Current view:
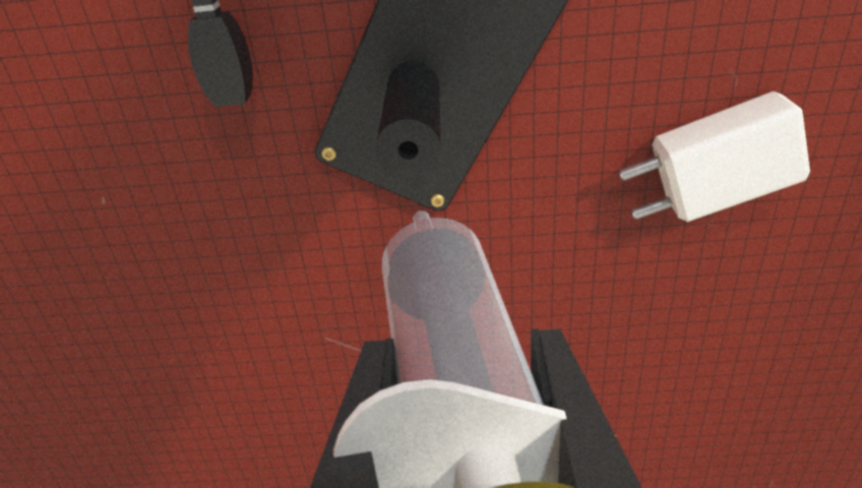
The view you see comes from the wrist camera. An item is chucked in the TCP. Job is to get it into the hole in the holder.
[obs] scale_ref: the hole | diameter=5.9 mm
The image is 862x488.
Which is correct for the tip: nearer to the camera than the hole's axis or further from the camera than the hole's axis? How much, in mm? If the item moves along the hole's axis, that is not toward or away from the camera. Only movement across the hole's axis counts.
further, 7 mm
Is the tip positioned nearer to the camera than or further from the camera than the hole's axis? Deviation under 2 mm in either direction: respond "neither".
further
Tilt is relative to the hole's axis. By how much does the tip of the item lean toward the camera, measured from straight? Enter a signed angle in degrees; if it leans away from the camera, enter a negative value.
-2°
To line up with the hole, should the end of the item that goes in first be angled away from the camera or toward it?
toward
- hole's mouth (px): (408, 150)
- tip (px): (421, 217)
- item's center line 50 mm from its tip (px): (454, 347)
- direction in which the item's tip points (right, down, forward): [-0.14, -0.53, 0.84]
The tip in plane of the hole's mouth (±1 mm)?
no
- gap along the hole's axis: 26 mm
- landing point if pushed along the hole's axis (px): (422, 171)
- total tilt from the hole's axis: 8°
